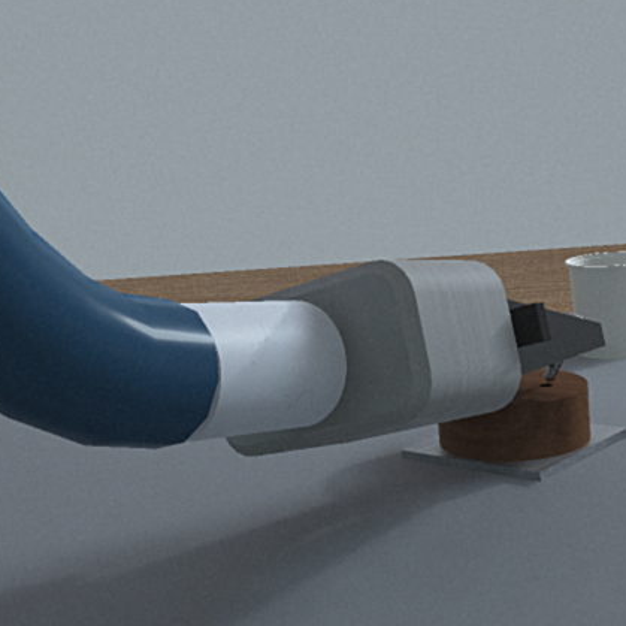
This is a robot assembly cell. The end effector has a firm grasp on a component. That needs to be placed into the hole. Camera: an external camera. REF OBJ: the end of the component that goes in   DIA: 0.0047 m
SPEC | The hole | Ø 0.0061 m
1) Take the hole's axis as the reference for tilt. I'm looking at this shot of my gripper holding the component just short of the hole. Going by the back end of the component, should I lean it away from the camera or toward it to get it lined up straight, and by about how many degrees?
Toward the camera, 9°

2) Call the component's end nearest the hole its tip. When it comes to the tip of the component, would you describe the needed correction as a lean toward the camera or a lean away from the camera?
Away

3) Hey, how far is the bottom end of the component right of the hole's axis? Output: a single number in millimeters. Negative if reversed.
1

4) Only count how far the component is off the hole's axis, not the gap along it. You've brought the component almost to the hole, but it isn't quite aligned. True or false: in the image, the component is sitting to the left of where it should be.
False

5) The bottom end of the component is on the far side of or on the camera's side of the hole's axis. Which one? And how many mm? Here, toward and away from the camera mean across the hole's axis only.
Unclear from this view: probably between 2 mm to the camera's side and 9 mm to the far side. A closer look or another angle would help.
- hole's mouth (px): (545, 385)
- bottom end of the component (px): (547, 380)
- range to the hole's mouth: 59.4 cm
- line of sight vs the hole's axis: 76°
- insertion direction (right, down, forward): [0.10, 0.98, 0.18]
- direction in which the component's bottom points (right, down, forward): [-0.40, 0.91, 0.13]
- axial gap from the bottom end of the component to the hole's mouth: 1 mm
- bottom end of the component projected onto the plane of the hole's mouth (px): (548, 384)
